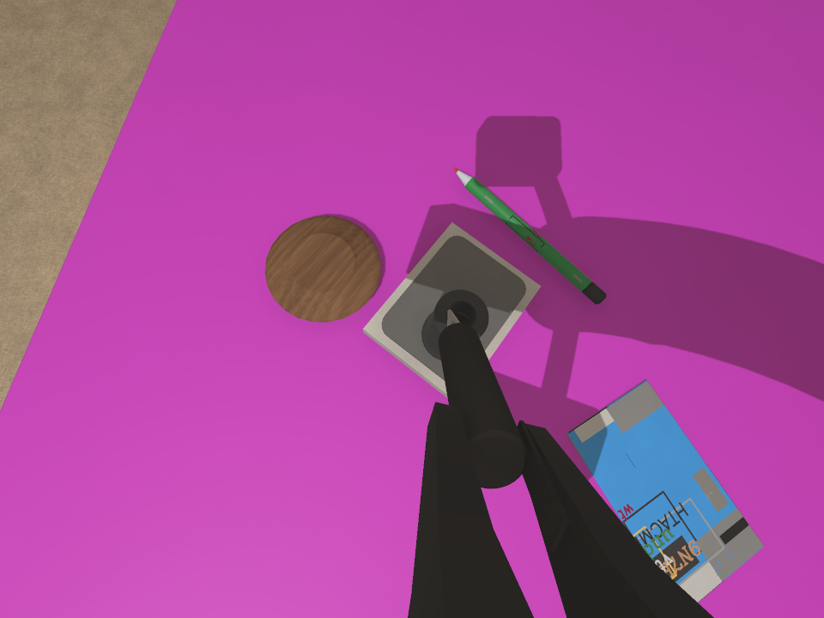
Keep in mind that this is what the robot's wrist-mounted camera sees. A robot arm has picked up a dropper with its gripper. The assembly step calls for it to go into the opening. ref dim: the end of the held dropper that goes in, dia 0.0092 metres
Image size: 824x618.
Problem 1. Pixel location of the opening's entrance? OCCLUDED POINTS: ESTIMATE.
(461, 315)
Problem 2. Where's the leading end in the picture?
(449, 311)
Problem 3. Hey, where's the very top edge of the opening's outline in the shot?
(461, 301)
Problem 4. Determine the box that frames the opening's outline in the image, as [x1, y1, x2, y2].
[446, 301, 476, 330]
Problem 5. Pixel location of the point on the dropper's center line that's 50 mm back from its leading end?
(462, 354)
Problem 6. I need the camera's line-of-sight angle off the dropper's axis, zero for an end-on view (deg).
19 degrees
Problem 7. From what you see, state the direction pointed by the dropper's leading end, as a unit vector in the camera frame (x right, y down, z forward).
[-0.01, -0.28, 0.96]
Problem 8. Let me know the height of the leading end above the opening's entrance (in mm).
3.4 mm
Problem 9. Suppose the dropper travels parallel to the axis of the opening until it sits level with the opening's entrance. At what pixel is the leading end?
(448, 313)
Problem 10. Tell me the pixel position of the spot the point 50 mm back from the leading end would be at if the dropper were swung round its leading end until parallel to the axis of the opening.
(472, 273)
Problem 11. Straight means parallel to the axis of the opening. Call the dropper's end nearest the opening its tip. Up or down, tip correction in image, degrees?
Down 34°
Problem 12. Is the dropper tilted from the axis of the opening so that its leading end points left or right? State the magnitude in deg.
Right, 3 degrees
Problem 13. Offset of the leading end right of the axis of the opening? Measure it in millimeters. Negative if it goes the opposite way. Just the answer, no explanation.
-6.3
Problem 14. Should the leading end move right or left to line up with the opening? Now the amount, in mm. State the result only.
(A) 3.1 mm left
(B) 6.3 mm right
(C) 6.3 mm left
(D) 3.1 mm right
B
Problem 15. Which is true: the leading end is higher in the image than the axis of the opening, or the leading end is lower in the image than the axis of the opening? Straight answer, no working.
Higher
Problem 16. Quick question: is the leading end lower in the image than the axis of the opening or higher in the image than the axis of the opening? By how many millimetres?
Higher, 1.2 mm
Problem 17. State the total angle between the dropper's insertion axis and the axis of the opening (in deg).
34 degrees
